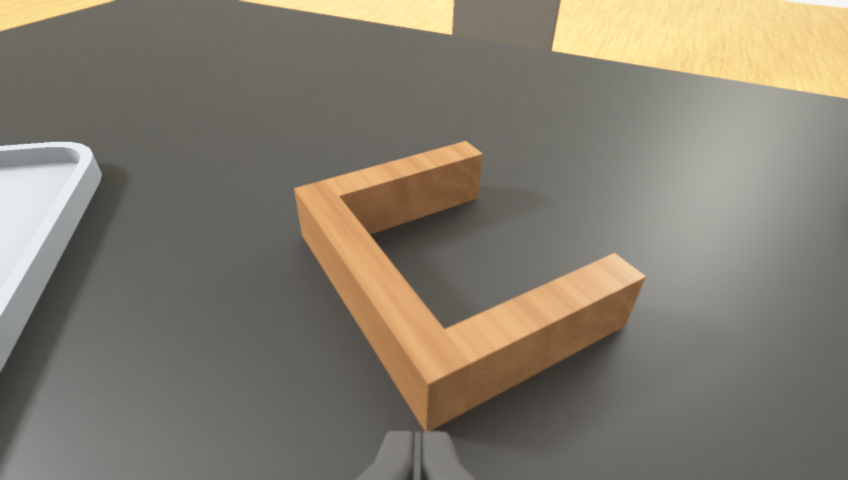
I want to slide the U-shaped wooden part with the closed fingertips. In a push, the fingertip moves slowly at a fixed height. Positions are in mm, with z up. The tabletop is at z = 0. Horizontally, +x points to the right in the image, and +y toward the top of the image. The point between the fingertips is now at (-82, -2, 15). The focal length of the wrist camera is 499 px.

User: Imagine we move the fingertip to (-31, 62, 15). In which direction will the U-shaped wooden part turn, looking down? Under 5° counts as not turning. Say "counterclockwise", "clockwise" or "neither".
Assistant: counterclockwise
